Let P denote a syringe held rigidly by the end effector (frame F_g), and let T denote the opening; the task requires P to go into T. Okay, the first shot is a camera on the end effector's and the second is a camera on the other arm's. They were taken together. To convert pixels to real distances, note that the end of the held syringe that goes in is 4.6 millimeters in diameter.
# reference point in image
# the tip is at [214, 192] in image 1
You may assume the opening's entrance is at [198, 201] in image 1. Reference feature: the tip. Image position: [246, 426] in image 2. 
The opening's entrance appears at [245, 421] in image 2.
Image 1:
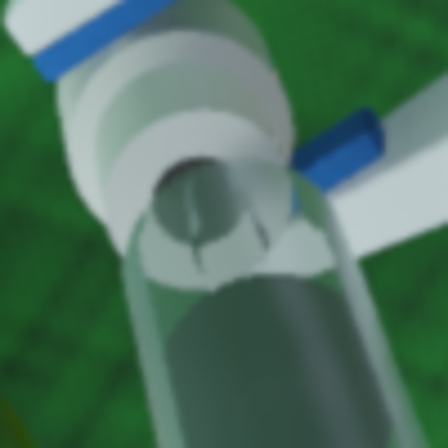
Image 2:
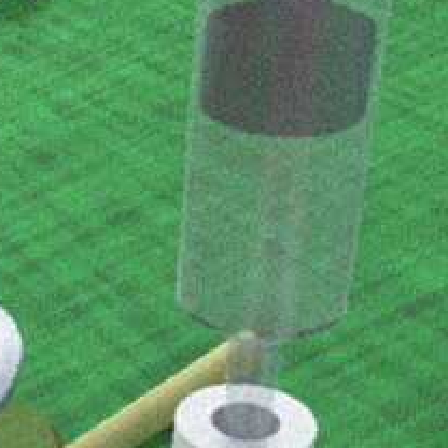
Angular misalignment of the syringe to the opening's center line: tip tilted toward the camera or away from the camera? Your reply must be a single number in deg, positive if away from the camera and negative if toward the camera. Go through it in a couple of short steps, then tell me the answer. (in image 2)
If it were straight, the syringe would be seen about 57° from end-on
It's seen about 58° from end-on
Its tail end leans 58 - 57 = 1° away from the camera, so its tip points toward the camera
Answer: -1
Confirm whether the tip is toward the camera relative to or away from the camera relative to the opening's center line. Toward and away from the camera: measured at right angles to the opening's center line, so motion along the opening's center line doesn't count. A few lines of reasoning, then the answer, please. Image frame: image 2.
Image 2: tip at [246, 426], opening at [245, 421]
Image 1: tip at [214, 192], opening at [198, 201]
Let g be the gap along the axis, d the offset away from image 2's camera, and s the offset to the right in image 2
s ≈ 0.2 mm
In image 2 it looks -0.4 mm out along the axis: 0.84 g + 0.54 d = -0.4
In image 1 it looks 1.1 mm across the axis (right is positive): -0.99 d - 0.12 s = 1.1
Solving: g = 0.3 mm, d = -1.1 mm
Answer: toward
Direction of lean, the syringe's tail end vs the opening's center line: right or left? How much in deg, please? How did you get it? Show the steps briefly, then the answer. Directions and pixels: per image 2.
Tip at [246, 426]
30 mm back along its center line: [284, 77]
If it were straight, that would be at [292, 78]
The difference has a component of 7.2 px left
At about 14.17 px/mm, that's 7.2 / 14.17 = 0.5 mm
Its tail end leans asin(0.5 / 30) = 1° that way, so its tip points right
Answer: 1 deg left
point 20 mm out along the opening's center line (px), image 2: [273, 202]
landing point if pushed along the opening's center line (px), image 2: [246, 428]
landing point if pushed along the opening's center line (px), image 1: [214, 191]
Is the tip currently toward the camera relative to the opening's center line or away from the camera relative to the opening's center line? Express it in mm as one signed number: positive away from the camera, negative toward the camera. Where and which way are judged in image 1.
-0.3
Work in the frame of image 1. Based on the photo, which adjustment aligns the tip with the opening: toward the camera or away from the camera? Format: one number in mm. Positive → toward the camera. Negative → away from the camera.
-0.3
